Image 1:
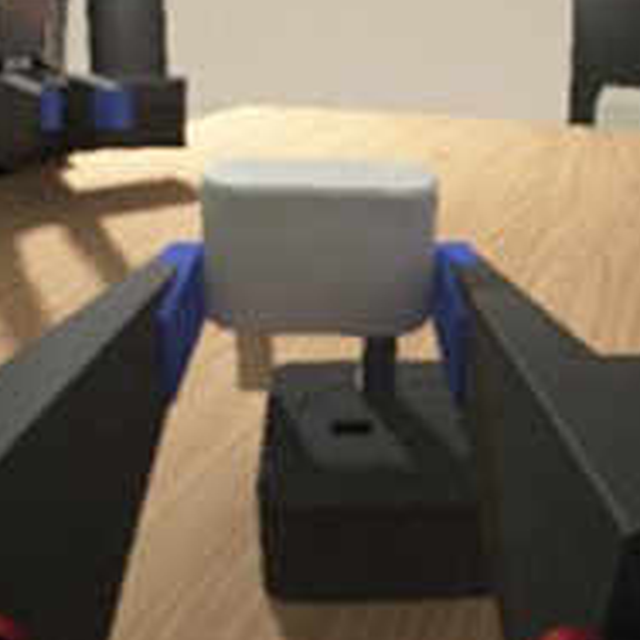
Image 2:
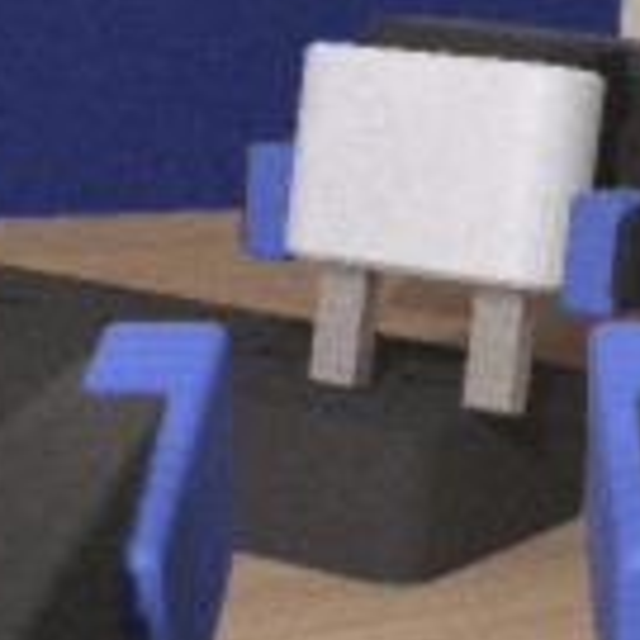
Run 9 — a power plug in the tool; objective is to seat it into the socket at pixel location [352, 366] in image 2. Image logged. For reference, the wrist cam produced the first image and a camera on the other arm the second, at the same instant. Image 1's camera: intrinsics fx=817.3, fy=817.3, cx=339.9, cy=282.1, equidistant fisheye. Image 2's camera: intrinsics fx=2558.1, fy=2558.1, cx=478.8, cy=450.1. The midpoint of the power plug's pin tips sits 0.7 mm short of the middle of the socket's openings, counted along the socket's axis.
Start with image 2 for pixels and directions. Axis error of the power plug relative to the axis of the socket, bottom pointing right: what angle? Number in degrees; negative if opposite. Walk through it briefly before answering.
Bottom at [414, 398]
30 mm back along its center line: [443, 154]
If it were straight, that would be at [432, 154]
The difference has a component of 11.1 px right
At about 8.3 px/mm, that's 11.1 / 8.3 = 1.3 mm
Its back end leans asin(1.3 / 30) = 2° that way, so its bottom points left
=> -2
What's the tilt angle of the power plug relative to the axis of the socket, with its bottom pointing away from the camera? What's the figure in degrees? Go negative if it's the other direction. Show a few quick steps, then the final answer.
If it were straight, the power plug would be seen about 78° from end-on
It's seen about 85° from end-on
Its back end leans 85 - 78 = 7° away from the camera, so its bottom points toward the camera
=> -7
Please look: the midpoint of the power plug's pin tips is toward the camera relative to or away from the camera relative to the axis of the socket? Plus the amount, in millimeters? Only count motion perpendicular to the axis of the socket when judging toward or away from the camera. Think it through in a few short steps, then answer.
Image 2: bottom at [414, 398], socket at [352, 366]
Image 1: bottom at [316, 389], socket at [416, 426]
Let g be the gap along the axis, d the offset away from image 2's camera, and s the offset to the right in image 2
s ≈ 8.1 mm
In image 2 it looks -3.4 mm out along the axis: 0.98 g + 0.2 d = -3.4
In image 1 it looks -18.5 mm across the axis (right is positive): 0.6 d - 0.8 s = -18.5
Solving: g = 0.6 mm, d = -20.0 mm
=> toward, 20.0 mm
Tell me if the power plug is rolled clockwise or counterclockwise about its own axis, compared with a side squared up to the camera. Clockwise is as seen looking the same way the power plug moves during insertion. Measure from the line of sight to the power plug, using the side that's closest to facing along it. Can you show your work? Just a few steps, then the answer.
Across its bottom, its midline runs from [317, 382] to [515, 416]
Square to the camera, that would run from [299, 385] to [529, 412]
So it's rolled about 30° clockwise
=> clockwise
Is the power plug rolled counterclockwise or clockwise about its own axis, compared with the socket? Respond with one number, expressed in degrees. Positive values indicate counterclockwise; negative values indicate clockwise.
-1
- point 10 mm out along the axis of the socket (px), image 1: [418, 373]
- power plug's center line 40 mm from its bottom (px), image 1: [319, 180]
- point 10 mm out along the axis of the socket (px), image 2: [357, 291]
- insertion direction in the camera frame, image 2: [-0.08, 0.97, 0.23]
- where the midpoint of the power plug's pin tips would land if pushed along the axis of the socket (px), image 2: [414, 404]
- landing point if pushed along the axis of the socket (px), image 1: [316, 392]
